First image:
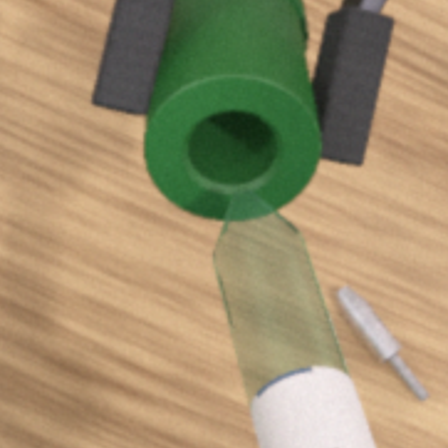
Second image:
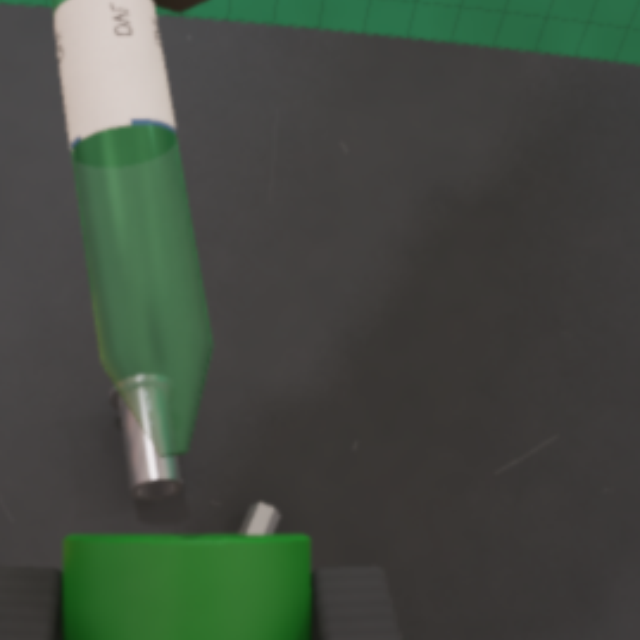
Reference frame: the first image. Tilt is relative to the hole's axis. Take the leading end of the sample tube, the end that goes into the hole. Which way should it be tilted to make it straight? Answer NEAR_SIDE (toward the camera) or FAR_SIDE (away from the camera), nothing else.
FAR_SIDE

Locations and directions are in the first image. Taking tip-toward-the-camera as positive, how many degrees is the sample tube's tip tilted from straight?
5 degrees

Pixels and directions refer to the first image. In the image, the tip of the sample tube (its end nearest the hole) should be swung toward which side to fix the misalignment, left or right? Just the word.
right

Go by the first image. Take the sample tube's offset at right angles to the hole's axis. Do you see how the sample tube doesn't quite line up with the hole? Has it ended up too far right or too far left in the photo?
It's ended up too far right.

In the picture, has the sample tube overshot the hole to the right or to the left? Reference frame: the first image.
It has overshot to the right.

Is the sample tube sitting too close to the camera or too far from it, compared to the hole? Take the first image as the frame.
Too far

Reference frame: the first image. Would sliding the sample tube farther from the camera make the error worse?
Yes
